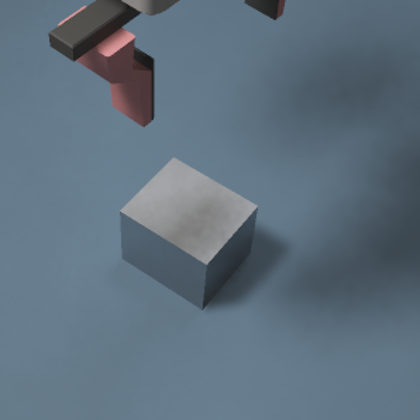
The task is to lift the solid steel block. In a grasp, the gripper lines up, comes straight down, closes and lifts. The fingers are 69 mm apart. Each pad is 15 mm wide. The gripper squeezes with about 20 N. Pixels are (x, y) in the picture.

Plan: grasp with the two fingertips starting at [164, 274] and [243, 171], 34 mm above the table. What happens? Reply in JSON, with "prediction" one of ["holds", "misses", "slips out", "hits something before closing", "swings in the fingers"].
{"prediction": "holds"}
